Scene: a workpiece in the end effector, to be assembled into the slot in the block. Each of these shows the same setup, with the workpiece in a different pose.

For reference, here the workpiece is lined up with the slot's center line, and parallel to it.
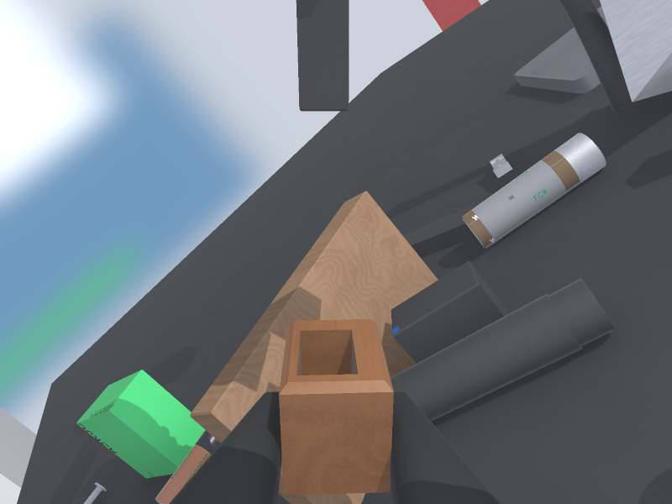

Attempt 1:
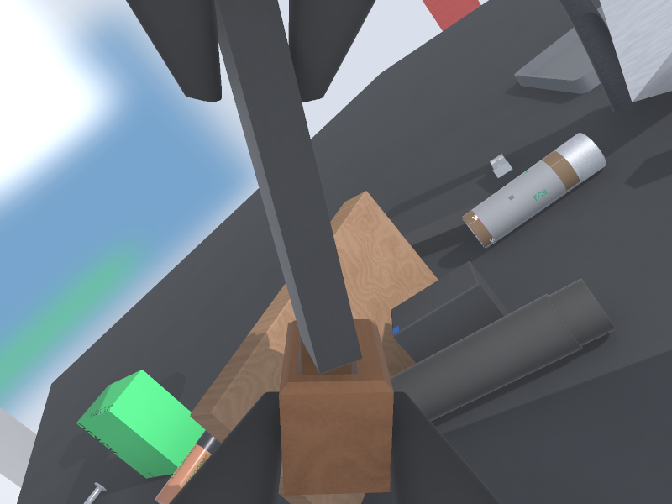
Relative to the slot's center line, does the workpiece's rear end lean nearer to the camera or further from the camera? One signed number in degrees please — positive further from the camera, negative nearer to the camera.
-0.4
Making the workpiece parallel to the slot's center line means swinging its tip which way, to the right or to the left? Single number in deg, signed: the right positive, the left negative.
-12.3
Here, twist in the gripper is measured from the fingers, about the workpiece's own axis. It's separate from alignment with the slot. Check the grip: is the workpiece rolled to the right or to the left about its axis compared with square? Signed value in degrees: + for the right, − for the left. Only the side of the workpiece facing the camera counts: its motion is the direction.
7.4

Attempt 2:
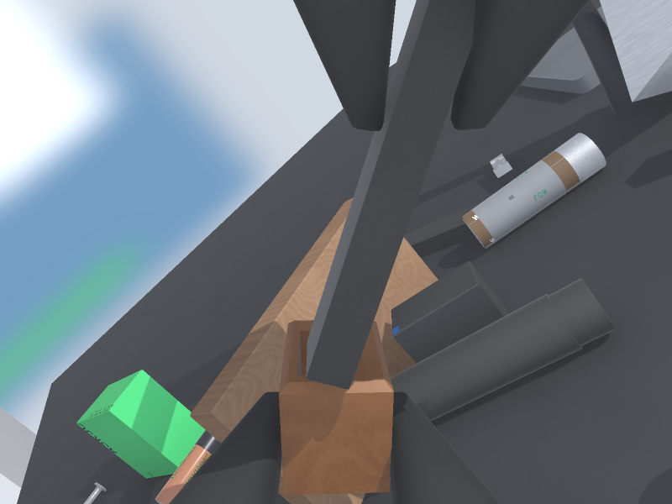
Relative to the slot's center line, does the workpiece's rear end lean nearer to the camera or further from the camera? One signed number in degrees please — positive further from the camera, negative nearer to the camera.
2.3
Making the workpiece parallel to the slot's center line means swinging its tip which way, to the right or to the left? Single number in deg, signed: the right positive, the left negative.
17.5
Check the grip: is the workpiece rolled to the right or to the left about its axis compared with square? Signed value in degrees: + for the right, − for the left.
0.3

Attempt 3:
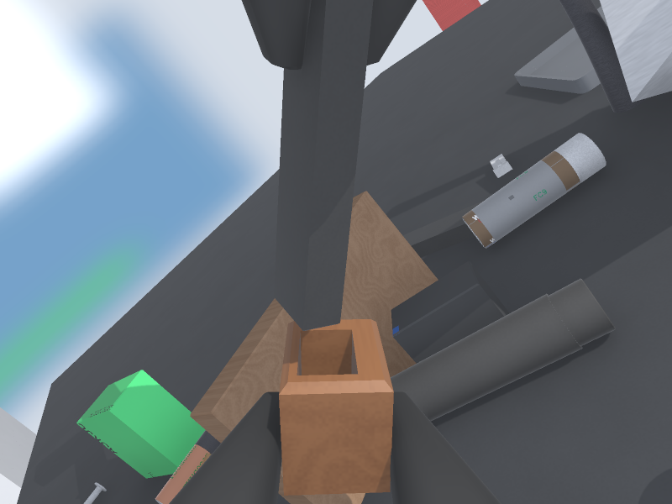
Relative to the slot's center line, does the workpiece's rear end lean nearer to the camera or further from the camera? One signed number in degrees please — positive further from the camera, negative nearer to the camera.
-3.3
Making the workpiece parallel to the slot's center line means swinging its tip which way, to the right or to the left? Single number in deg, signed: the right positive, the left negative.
5.1
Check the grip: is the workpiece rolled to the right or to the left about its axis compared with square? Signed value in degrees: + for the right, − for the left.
-0.5

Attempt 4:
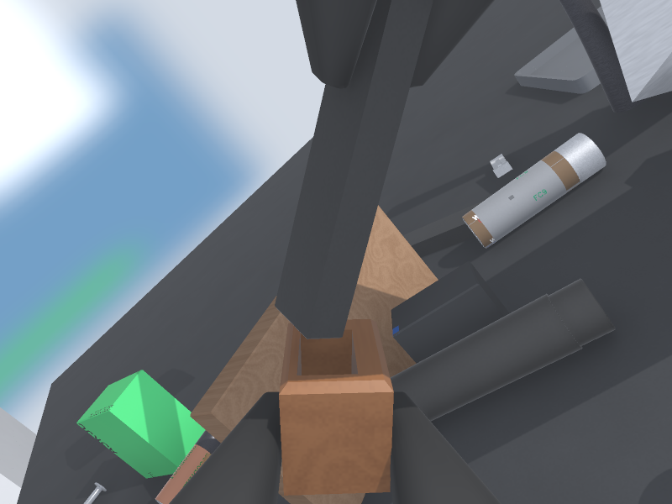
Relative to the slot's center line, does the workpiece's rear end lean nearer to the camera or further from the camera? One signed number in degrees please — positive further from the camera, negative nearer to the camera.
3.9
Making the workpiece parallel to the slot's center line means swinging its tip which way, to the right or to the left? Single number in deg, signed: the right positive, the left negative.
14.4
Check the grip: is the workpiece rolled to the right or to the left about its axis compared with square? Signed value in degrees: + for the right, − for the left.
-0.5
